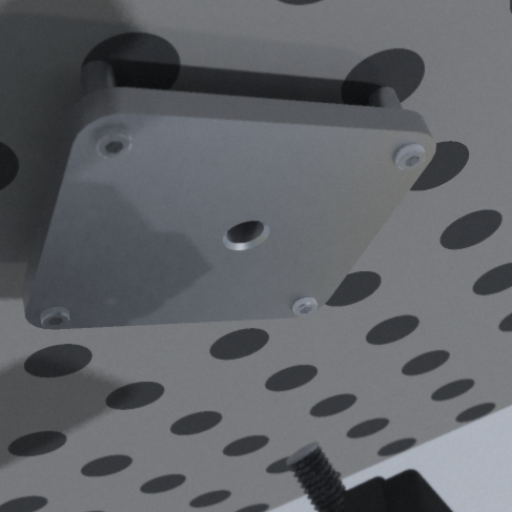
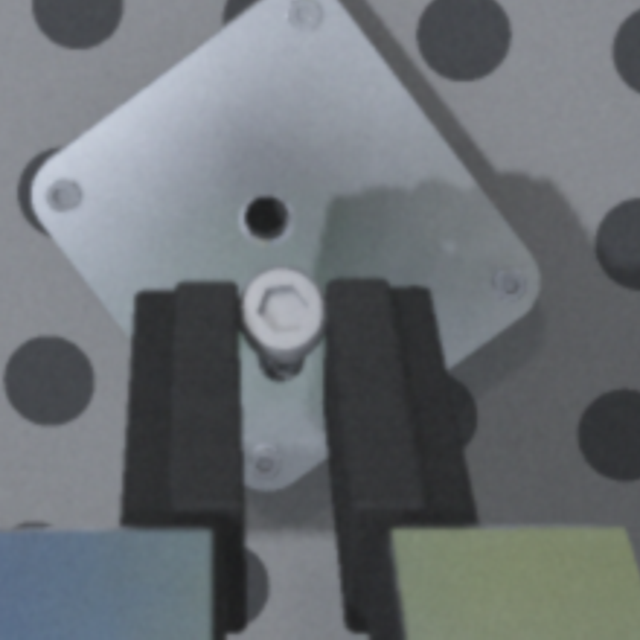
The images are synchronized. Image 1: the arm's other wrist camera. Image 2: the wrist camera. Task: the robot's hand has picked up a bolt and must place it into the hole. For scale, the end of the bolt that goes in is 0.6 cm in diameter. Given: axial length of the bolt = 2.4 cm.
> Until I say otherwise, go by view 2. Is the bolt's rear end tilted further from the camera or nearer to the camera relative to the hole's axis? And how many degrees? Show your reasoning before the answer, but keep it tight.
Leading end at (280, 357)
20 mm back along its center line: (282, 317)
If it were straight, that would be at (290, 430)
The difference has a component of 101.3 px nearer to the camera
At about 9.42 px/mm, that's 101.3 / 9.42 = 10.8 mm
Its rear end leans asin(10.8 / 20) = 33° that way, so its leading end points further from the camera
So: 33 degrees nearer

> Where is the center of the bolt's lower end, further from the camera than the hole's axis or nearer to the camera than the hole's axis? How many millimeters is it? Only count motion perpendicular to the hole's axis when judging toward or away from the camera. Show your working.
View 2: leading end at (280, 357), hole at (266, 219)
View 1: leading end at (301, 451), hole at (246, 235)
Let g be the gap along the axis, d the offset away from view 2's camera, and s the offset to the right in view 2
s ≈ -0.7 mm
In view 2 it looks 16.3 mm out along the axis: 0.26 g + 0.97 d + 0.01 s = 16.3
In view 1 it looks 33.5 mm out along the axis: 0.84 g - 0.47 d + 0.27 s = 33.5
Solving: g = 43.1 mm, d = 5.3 mm
So: 5.3 mm further

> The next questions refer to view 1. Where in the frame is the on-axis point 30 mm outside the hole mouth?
(293, 382)

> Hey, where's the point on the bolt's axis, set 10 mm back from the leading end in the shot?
(336, 509)

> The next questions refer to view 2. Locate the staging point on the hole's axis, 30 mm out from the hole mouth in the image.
(275, 280)

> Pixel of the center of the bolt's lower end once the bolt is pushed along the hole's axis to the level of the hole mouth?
(267, 252)

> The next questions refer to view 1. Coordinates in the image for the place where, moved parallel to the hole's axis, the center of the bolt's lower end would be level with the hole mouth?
(230, 224)

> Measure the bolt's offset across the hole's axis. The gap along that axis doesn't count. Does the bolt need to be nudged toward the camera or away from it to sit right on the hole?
Away from it

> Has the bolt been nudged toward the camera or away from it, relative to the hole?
Toward it
